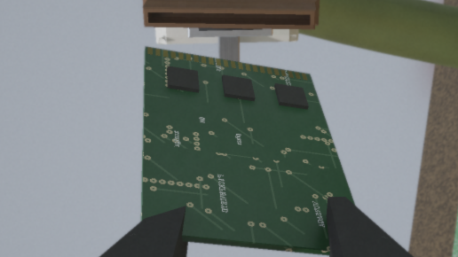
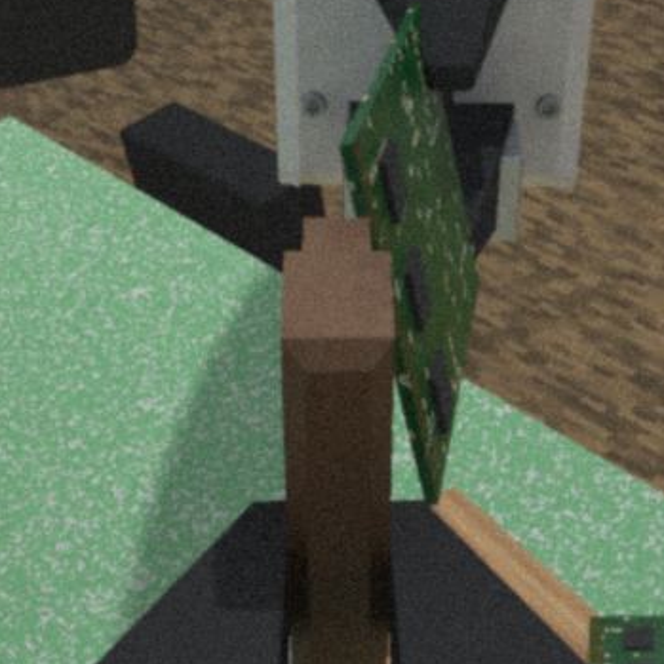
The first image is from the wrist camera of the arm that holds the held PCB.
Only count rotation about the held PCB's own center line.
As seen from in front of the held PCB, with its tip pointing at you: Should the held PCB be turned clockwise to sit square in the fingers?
yes
